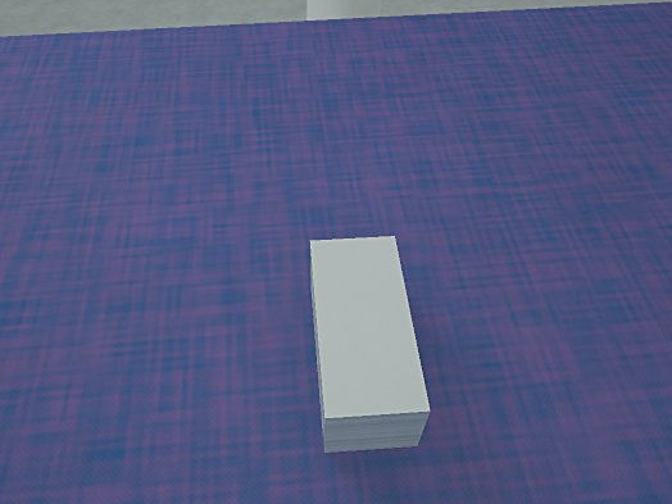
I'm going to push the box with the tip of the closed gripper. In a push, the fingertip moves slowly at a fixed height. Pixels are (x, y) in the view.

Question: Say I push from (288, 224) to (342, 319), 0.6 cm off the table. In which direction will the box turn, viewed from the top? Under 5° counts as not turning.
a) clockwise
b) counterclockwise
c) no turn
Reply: c
